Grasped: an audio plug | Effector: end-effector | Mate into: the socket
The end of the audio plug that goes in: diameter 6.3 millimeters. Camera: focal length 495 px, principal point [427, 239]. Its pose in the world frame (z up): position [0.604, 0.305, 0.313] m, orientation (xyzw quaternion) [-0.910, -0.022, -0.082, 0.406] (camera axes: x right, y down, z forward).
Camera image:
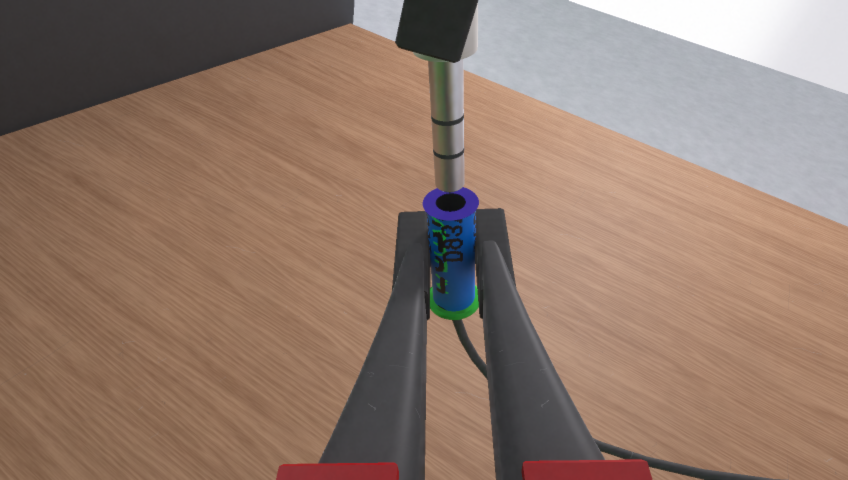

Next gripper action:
It's lined up and straight, so push it straight in.

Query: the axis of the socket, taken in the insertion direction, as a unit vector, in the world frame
[0.22, 0.00, -0.97]

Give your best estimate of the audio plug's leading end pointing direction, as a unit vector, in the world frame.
[0.22, 0.00, -0.97]

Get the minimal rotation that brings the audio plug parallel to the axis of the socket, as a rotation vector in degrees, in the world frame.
[0, 0, 0]

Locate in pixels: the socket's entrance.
[450, 202]

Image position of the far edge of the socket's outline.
[450, 193]

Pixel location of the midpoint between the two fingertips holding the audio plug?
[430, 25]

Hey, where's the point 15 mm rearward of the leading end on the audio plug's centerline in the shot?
[447, 124]

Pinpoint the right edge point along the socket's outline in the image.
[465, 201]

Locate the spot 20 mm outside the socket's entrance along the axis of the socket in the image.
[447, 121]

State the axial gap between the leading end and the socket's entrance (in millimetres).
4.2

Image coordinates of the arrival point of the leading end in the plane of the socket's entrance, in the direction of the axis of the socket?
[450, 201]

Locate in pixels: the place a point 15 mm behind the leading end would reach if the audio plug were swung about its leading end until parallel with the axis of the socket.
[447, 124]

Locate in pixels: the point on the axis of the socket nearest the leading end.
[450, 187]
